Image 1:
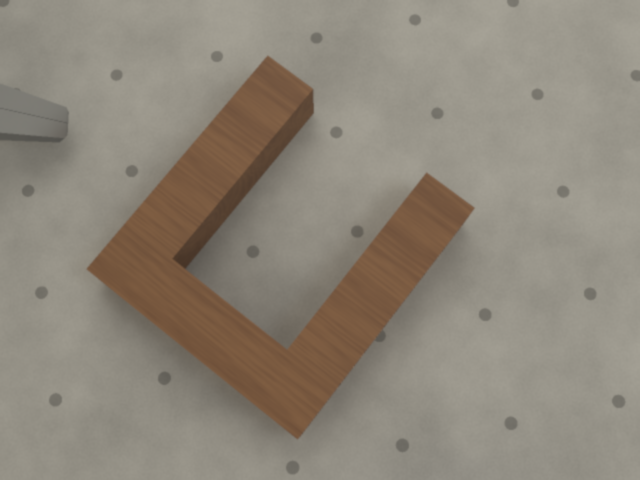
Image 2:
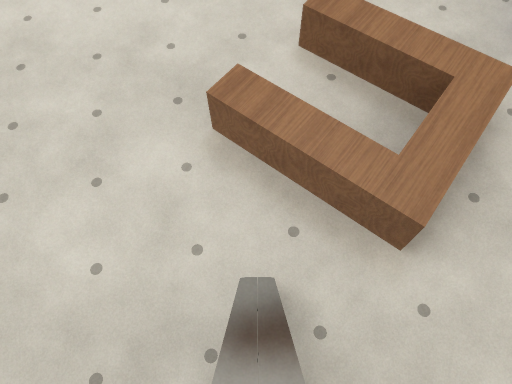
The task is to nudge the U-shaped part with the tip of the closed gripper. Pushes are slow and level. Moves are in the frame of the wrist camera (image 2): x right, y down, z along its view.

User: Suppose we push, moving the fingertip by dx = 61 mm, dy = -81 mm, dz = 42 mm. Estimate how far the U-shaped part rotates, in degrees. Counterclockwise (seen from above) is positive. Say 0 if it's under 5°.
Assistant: 0
